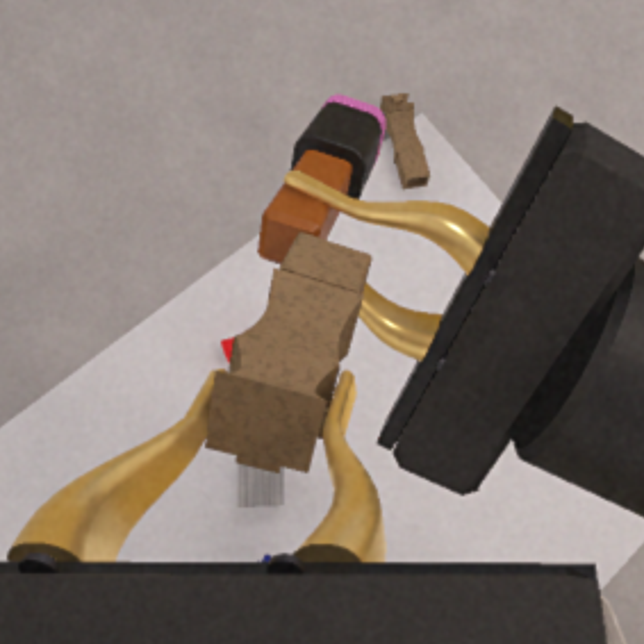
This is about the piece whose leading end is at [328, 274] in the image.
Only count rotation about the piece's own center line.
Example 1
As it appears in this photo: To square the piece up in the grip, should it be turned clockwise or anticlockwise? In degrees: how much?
19° anticlockwise
